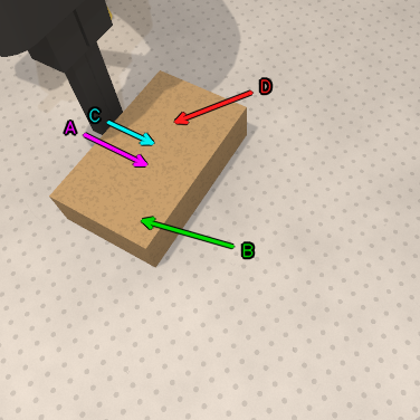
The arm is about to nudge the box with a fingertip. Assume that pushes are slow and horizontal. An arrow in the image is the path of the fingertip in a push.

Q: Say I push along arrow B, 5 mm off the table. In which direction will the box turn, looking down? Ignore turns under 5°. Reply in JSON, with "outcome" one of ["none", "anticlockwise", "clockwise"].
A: {"outcome": "clockwise"}
